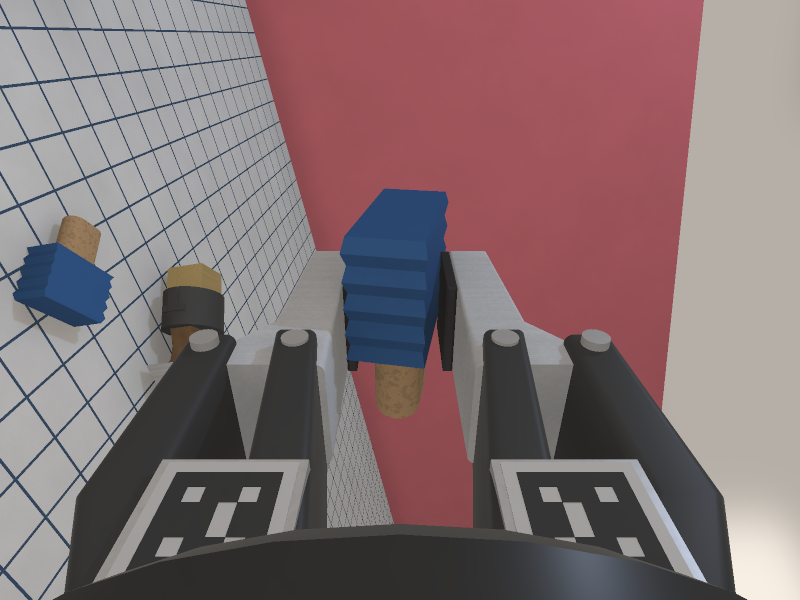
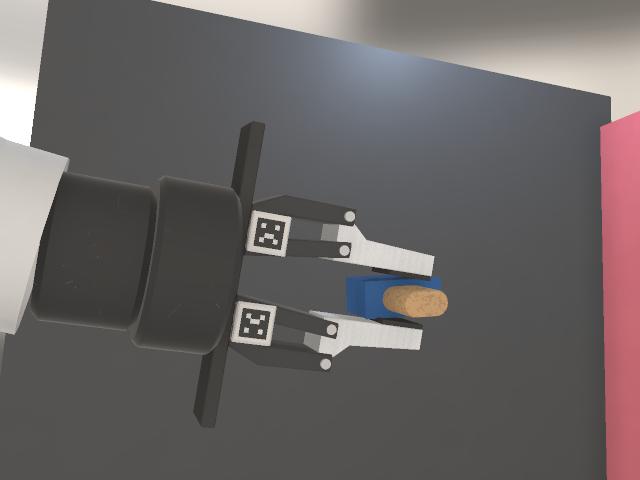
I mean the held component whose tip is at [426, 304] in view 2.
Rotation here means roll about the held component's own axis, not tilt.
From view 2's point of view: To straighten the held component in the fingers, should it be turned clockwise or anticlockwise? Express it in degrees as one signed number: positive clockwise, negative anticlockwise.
11

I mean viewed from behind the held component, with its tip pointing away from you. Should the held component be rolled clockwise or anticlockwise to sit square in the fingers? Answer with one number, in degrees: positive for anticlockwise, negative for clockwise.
11
